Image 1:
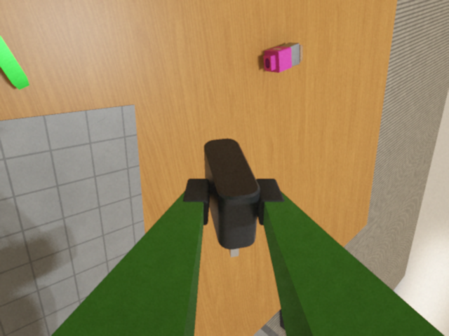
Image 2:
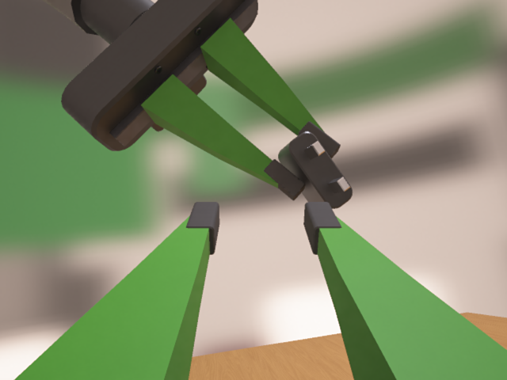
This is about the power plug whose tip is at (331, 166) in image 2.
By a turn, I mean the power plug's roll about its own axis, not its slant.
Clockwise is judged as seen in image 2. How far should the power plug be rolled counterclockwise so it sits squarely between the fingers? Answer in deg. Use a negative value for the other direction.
12
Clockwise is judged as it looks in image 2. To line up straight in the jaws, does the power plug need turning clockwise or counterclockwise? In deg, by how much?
12 degrees counterclockwise
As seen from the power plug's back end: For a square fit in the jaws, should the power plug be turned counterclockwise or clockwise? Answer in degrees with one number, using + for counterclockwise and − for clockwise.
-12
